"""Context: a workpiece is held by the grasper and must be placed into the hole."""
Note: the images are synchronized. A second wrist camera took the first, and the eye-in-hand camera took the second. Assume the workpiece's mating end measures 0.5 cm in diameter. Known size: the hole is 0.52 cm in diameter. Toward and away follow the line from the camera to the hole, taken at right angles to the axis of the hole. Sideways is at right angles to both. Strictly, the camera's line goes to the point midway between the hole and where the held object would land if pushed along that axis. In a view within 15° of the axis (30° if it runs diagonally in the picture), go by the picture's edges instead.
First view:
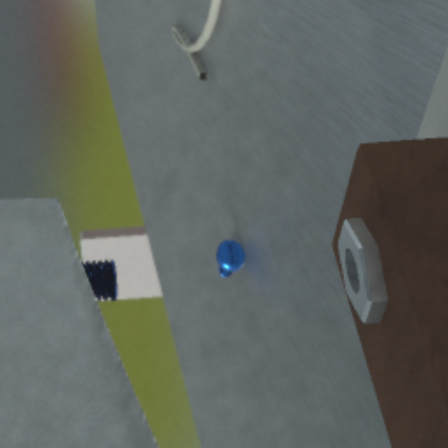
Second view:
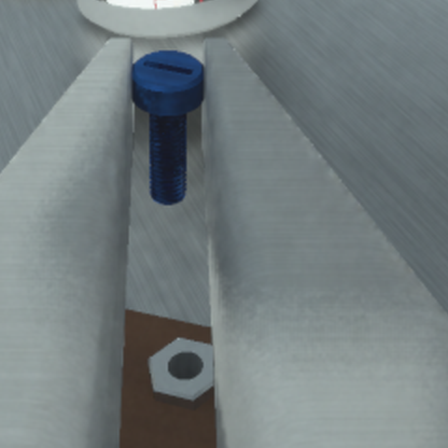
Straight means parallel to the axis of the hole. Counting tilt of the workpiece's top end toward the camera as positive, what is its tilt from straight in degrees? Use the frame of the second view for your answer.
2°

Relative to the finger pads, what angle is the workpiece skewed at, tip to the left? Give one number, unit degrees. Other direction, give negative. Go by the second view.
0

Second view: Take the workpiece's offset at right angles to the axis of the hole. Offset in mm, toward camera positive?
-1.4 mm

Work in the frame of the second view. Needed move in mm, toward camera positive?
1.4 mm

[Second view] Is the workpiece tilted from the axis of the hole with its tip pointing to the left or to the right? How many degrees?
5° left

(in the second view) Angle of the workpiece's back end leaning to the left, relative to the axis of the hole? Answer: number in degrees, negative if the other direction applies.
-5
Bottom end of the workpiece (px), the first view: (115, 279)
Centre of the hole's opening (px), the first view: (352, 270)
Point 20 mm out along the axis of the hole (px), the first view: (192, 282)
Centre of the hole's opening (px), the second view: (185, 365)
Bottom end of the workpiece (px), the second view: (168, 194)
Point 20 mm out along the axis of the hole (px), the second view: (174, 257)
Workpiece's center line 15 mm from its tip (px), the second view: (168, 101)
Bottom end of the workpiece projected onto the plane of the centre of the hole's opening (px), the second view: (184, 358)
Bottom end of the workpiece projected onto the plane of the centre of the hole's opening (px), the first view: (348, 262)
